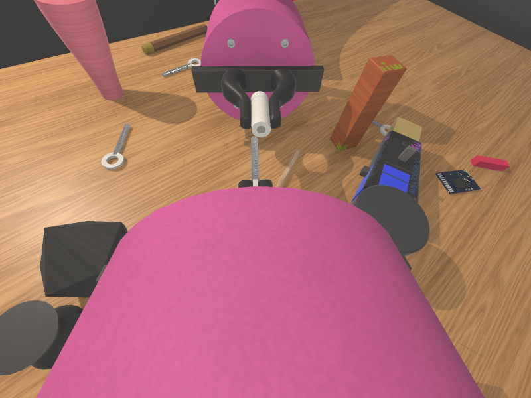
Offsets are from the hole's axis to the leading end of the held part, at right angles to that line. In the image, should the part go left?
No
